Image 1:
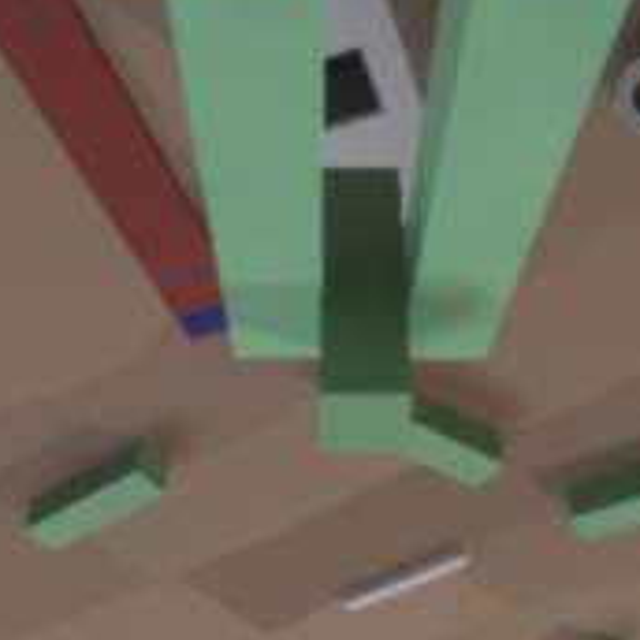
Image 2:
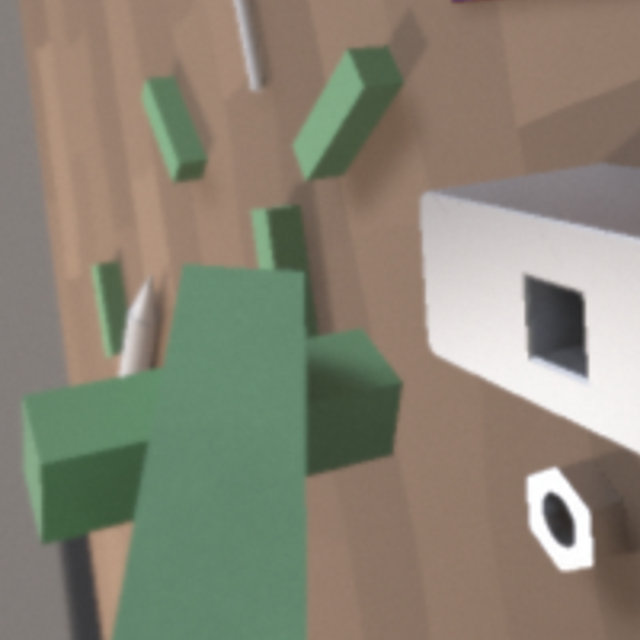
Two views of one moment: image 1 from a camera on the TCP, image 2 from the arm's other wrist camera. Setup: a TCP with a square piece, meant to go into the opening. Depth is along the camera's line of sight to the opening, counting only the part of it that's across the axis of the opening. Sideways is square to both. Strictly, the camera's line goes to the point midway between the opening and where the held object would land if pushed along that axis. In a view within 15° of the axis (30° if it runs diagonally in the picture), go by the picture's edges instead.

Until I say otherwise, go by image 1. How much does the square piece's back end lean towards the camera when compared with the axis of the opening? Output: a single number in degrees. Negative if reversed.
-2
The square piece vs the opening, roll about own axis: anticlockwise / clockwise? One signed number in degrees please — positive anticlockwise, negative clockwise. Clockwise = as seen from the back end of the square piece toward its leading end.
-21
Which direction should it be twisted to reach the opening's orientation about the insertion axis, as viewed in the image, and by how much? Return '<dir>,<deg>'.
counterclockwise,21
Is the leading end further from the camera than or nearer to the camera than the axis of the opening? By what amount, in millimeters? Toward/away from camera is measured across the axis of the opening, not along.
Further, 0.4 mm
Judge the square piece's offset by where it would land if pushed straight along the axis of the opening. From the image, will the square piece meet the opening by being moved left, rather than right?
Yes
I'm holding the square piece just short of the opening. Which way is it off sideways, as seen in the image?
Right.
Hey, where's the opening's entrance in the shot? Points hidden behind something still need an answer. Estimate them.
(337, 91)
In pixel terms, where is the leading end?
(359, 198)
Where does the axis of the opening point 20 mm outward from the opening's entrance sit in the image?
(336, 167)
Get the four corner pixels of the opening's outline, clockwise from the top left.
(291, 71), (359, 49), (382, 110), (316, 130)
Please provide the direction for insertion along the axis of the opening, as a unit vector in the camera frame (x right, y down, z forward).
[0.01, -0.77, 0.64]
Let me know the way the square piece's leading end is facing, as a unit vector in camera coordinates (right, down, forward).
[0.00, -0.79, 0.61]
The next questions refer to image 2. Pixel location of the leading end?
(377, 390)
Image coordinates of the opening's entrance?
(554, 327)
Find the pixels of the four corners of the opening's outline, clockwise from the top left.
(525, 277), (581, 295), (586, 381), (530, 357)
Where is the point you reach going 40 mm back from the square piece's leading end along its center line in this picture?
(51, 464)
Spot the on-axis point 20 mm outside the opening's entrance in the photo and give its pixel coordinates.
(428, 358)
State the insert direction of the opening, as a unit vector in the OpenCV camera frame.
[0.90, -0.08, 0.42]
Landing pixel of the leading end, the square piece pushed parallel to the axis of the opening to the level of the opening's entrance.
(548, 347)
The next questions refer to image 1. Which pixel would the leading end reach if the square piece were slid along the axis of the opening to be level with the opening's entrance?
(358, 93)
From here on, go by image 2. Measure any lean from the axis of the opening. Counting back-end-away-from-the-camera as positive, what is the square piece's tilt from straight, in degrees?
2 degrees
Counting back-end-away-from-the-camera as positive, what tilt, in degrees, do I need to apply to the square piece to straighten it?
-2 degrees
